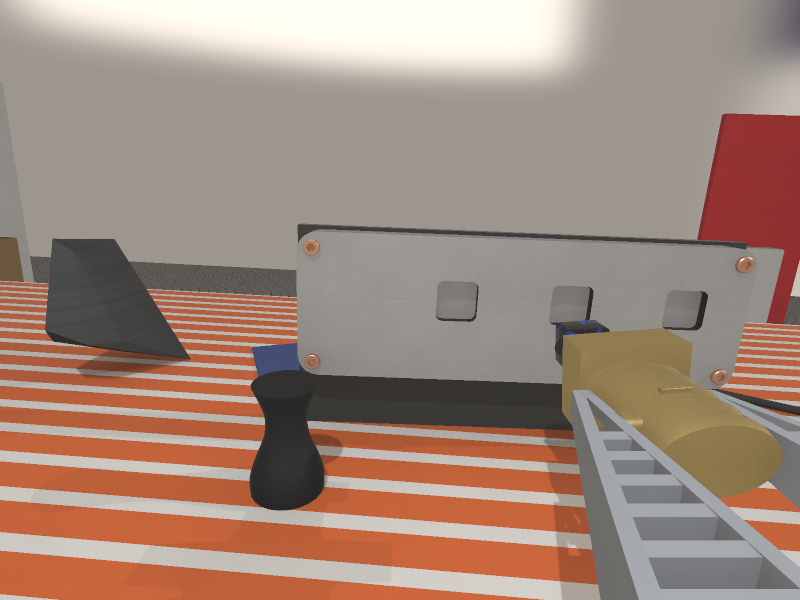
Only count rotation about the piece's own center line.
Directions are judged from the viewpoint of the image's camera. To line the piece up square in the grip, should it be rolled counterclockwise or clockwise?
Clockwise

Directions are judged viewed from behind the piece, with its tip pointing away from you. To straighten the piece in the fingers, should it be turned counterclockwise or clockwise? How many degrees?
4° clockwise
